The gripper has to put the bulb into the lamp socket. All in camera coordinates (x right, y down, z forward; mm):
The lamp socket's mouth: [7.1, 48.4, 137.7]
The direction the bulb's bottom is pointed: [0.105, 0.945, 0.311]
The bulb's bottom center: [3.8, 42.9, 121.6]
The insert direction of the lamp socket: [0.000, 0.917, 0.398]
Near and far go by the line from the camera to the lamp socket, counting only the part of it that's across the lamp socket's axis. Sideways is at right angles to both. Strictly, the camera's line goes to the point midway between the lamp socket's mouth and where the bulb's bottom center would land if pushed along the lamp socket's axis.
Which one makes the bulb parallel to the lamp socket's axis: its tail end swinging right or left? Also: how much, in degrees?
Right, 6 degrees
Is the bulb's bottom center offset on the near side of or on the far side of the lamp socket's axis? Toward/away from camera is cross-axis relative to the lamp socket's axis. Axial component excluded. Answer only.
Near side
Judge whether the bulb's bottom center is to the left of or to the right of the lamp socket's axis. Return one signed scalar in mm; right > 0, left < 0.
-2.5
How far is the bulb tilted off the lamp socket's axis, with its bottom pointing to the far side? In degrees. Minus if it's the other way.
-5
